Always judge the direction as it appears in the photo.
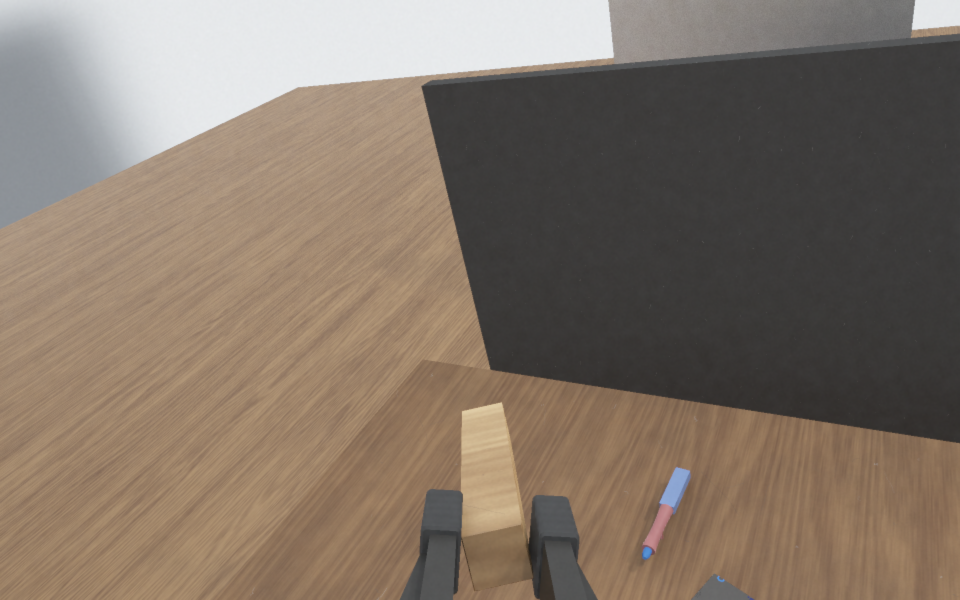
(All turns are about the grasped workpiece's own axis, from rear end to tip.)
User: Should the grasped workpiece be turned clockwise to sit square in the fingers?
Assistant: yes
